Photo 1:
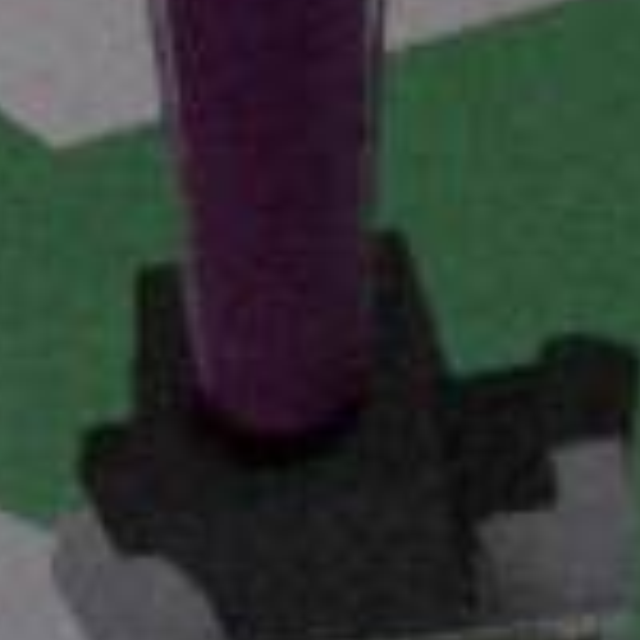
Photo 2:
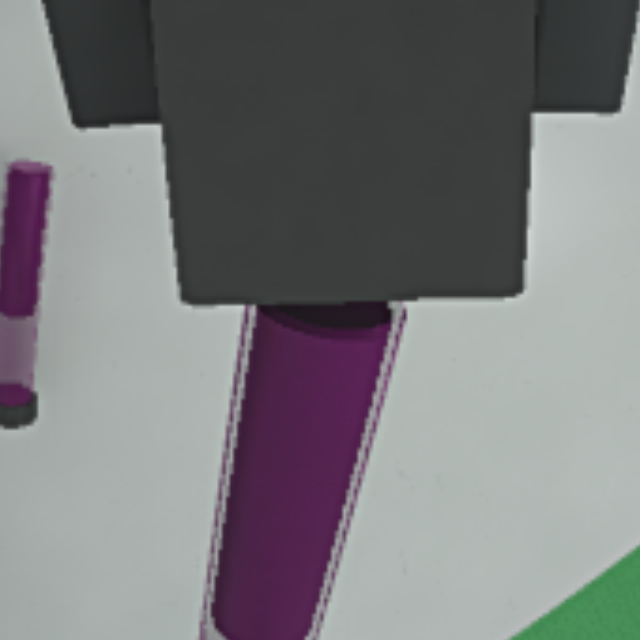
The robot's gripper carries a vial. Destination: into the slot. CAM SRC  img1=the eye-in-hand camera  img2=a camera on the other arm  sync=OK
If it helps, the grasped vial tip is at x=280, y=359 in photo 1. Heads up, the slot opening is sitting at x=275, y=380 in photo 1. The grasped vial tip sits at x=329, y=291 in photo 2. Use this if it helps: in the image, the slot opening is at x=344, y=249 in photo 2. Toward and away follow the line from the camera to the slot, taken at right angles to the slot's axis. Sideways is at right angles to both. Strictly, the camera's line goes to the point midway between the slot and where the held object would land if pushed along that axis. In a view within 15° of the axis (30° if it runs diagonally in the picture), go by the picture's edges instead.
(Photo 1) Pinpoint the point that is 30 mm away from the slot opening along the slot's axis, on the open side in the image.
x=211, y=274

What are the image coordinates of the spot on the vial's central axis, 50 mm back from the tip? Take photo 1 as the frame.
x=271, y=108

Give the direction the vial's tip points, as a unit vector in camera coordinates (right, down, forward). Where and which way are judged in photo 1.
[0.04, 0.69, 0.72]

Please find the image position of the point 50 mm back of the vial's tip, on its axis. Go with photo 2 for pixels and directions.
x=274, y=554

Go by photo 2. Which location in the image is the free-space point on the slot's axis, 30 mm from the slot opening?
x=350, y=442

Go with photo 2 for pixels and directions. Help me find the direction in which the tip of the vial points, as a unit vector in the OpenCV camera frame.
[0.18, -0.84, -0.51]

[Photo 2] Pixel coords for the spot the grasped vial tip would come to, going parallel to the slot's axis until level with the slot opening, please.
x=327, y=249

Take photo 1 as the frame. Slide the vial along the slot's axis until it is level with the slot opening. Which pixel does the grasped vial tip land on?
x=291, y=378

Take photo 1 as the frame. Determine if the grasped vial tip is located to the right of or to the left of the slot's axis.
Right

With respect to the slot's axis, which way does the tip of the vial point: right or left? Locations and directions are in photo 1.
Left
